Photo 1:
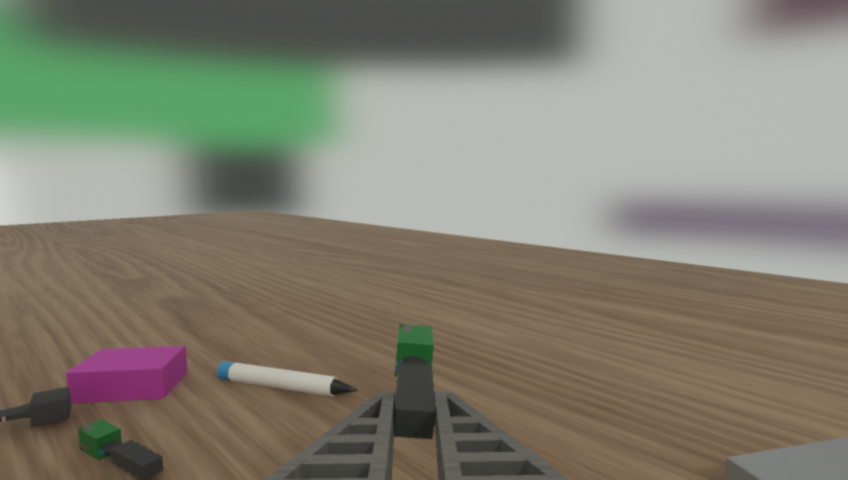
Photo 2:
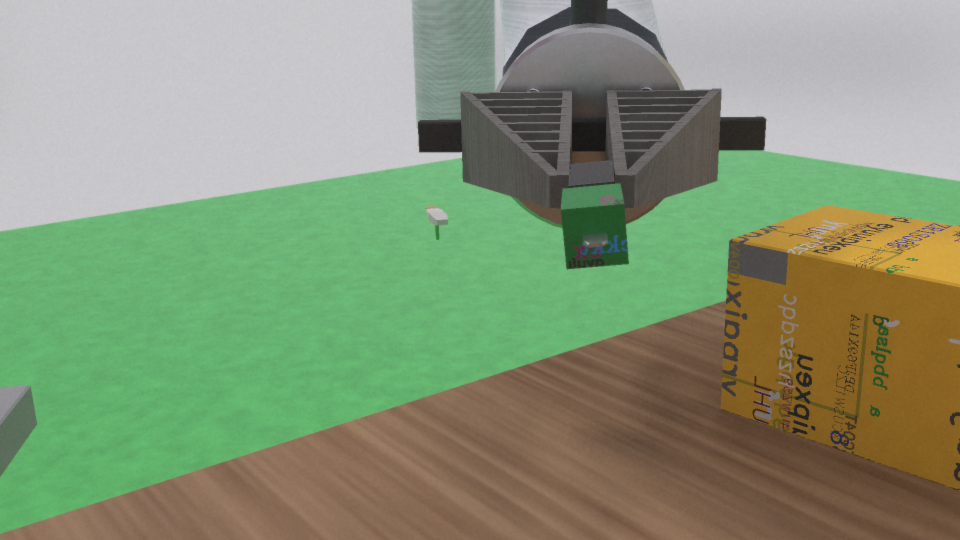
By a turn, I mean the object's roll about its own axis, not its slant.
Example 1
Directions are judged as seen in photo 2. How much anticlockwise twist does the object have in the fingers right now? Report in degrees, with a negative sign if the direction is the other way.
5
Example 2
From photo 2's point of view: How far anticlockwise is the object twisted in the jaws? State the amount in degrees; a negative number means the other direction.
5
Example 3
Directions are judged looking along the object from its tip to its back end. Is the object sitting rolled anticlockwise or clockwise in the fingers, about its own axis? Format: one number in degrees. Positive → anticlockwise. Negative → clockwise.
5
